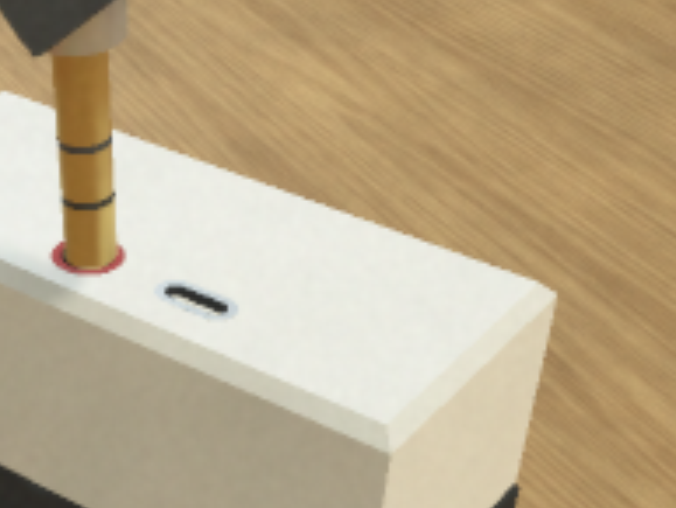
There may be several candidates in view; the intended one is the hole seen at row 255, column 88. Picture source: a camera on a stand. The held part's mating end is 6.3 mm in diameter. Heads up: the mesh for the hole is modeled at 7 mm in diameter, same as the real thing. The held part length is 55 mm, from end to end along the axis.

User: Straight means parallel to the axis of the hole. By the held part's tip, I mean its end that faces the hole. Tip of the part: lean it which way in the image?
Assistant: Left

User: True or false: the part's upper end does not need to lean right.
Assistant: false

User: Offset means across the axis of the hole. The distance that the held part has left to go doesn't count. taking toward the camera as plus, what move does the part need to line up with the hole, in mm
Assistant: -9 mm

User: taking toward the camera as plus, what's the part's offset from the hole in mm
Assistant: +9 mm
